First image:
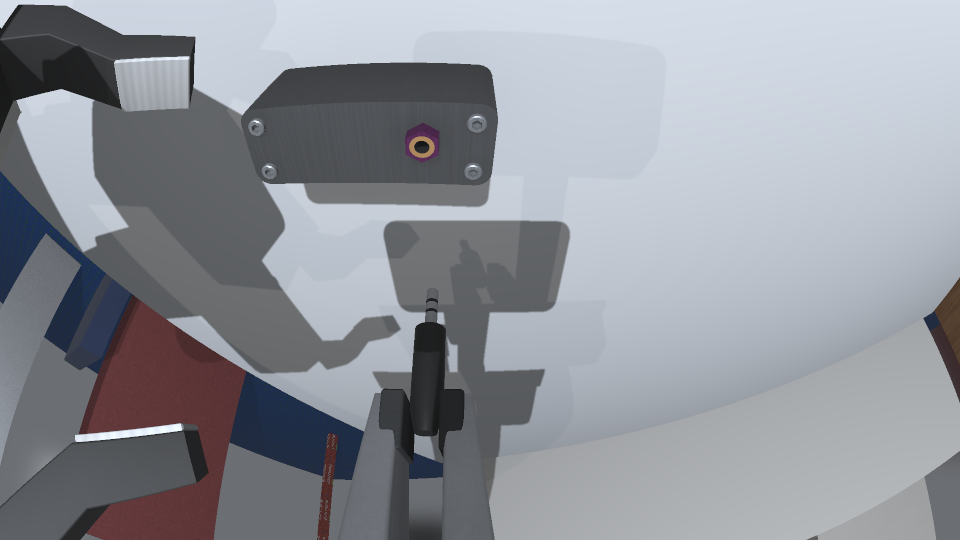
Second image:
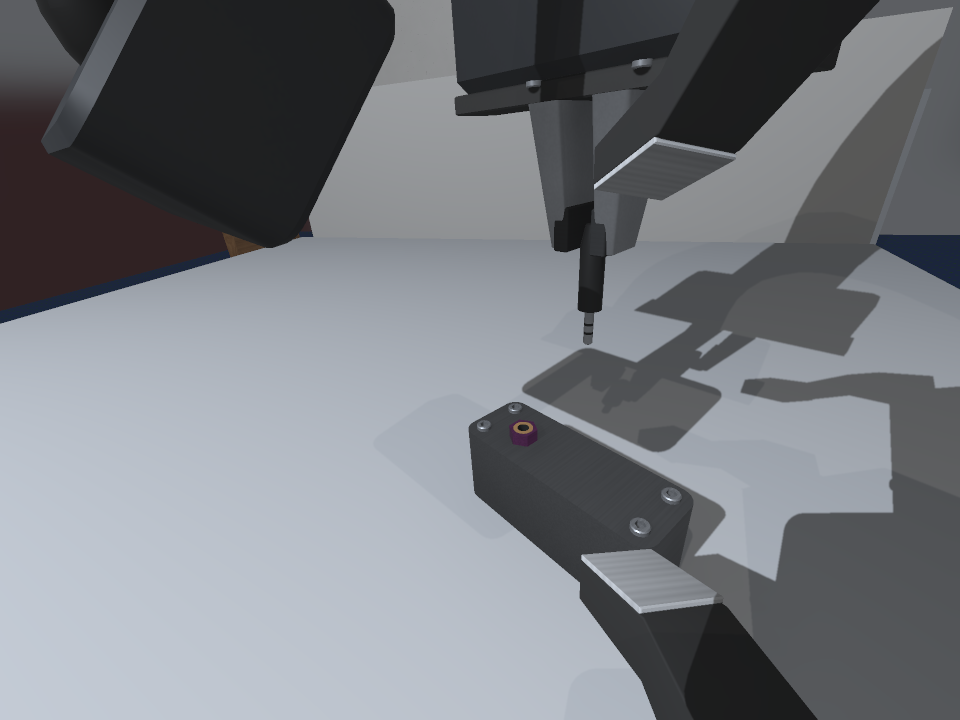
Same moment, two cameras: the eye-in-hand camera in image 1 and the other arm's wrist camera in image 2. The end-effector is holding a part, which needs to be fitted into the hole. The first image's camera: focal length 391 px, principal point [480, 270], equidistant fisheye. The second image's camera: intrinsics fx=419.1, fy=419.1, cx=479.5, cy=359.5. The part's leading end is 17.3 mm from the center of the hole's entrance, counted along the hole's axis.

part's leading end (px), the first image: [432, 290]
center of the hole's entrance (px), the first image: [421, 147]
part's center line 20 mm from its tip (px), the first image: [429, 348]
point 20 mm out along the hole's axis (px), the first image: [413, 194]
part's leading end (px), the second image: [587, 343]
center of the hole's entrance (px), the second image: [523, 427]
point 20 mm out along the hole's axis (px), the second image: [522, 376]
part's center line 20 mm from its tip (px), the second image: [590, 292]
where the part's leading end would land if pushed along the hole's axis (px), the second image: [585, 382]
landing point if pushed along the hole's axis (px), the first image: [435, 248]

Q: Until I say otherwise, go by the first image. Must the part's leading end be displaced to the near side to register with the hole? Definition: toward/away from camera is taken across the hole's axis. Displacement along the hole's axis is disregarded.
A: yes

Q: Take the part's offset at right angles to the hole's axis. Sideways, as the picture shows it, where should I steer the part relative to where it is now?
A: Further left

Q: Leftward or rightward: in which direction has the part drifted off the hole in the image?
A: Rightward

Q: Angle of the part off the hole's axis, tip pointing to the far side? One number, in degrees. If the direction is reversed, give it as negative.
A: 0

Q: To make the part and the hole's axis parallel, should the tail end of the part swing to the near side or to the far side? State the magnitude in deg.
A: 0°
